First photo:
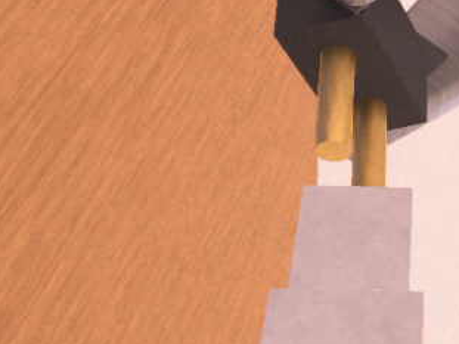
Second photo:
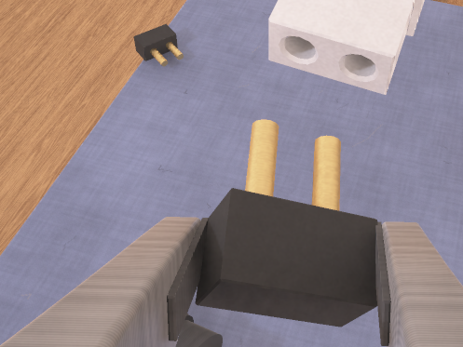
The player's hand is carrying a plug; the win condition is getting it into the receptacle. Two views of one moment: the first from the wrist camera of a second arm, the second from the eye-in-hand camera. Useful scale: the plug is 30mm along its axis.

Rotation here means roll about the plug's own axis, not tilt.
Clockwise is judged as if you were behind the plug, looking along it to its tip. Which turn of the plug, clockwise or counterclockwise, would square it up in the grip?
Counterclockwise

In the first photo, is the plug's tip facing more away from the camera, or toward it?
Toward

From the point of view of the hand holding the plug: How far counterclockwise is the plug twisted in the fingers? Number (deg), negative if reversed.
-25

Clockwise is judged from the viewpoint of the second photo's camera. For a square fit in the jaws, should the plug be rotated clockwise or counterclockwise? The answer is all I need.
Counterclockwise
